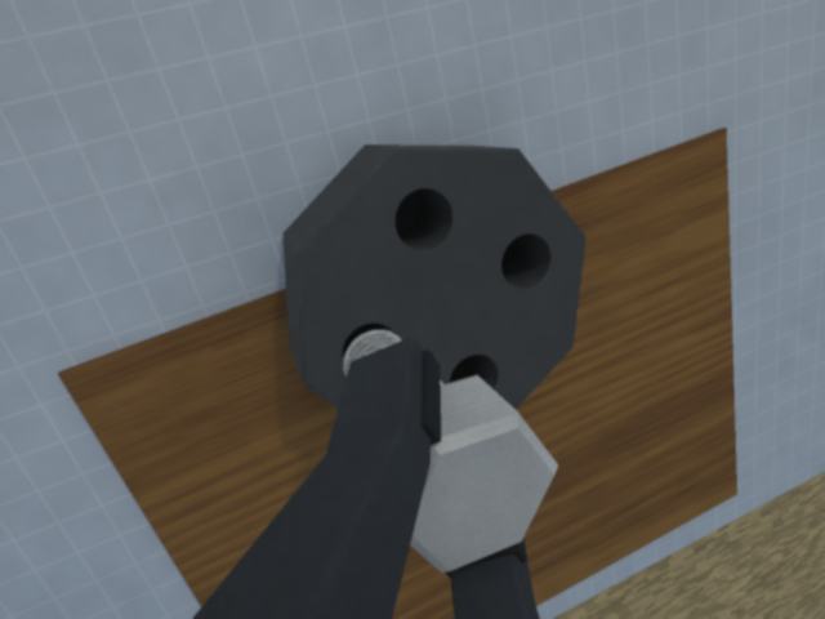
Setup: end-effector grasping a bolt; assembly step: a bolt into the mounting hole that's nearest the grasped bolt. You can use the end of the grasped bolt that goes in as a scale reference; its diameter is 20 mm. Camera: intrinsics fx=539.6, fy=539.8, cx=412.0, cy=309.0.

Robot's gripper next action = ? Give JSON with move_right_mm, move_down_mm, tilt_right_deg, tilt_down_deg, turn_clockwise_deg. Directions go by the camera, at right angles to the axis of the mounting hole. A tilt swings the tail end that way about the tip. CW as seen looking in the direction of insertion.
{"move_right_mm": 5.7, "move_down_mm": 8.4, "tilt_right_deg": -2, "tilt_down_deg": -2, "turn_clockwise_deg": 0}

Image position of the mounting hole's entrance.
(371, 350)

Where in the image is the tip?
(374, 359)

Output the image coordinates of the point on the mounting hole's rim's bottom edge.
(372, 377)

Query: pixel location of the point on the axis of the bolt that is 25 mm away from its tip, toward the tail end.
(405, 399)

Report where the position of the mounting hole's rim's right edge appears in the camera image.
(399, 347)

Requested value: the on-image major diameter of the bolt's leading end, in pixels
62 px

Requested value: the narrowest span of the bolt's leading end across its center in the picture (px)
53 px

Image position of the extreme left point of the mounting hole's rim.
(342, 354)

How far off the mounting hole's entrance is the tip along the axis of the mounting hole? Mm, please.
26.0 mm

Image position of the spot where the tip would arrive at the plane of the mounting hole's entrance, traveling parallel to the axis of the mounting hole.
(354, 330)

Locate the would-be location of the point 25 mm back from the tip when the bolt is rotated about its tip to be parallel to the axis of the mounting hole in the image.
(401, 397)
